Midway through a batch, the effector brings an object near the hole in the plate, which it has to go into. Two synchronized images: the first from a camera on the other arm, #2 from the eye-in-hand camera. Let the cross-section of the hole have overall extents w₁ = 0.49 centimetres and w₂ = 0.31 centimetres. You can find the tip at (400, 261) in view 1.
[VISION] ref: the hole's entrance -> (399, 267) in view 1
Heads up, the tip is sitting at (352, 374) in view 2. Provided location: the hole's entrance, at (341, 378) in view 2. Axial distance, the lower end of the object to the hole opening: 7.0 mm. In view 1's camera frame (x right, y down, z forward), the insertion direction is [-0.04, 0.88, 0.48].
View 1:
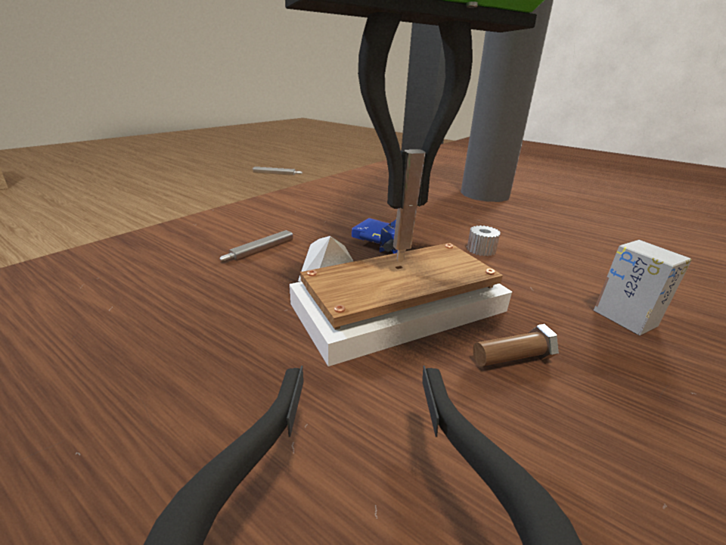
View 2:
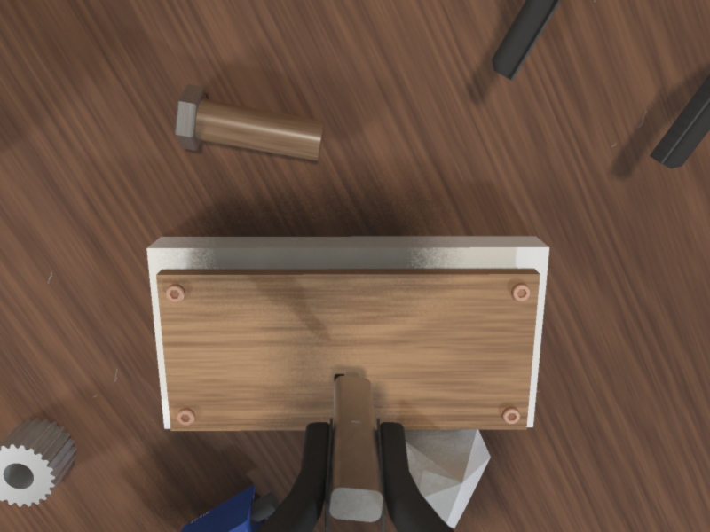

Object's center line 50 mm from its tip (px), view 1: (410, 182)
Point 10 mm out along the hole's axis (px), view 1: (400, 253)
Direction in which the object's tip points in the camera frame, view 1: [-0.06, 0.84, 0.54]
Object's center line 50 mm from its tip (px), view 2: (354, 461)
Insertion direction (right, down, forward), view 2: [-0.01, -0.28, 0.96]
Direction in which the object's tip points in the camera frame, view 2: [-0.02, -0.22, 0.98]
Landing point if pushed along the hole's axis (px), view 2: (352, 364)
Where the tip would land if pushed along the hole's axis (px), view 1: (399, 271)

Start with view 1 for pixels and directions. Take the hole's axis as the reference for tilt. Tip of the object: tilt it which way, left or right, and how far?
2° to the right

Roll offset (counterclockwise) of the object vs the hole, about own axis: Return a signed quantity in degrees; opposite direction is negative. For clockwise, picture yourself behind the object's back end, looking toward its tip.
-7

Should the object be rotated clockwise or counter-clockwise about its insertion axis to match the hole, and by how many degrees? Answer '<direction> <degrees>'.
counter-clockwise 7

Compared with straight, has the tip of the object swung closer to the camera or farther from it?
farther

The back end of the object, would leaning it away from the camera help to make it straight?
Yes

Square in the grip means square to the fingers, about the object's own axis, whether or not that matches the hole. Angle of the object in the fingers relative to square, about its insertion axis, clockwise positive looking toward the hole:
+7°

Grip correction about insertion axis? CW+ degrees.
-7°

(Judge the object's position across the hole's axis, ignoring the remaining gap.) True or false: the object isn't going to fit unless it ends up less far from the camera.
False

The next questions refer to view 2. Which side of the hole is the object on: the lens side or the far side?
the lens side

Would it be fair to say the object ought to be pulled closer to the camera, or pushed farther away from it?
pushed
